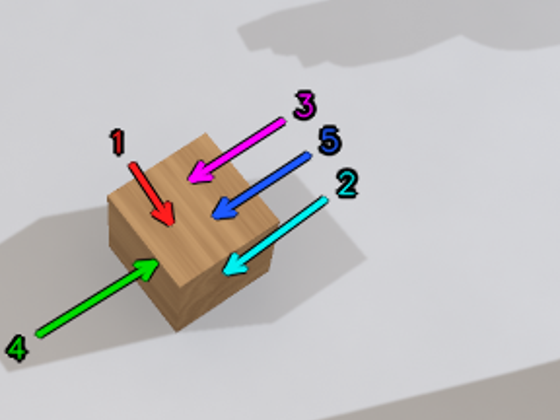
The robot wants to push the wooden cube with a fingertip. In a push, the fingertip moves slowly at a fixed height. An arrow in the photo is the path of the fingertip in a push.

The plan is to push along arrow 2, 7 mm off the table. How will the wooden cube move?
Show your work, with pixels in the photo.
The push goes from (324, 200) to (227, 271).
In the photo, it goes mostly left.
The center of mass is at (190, 234). Projected to the push's height, it's at (189, 251).
The push's line passes below the center of mass.
Pushing left, below the center of mass, turns it clockwise.
Answer: It slides, and turns clockwise by about 50° (seen from above).
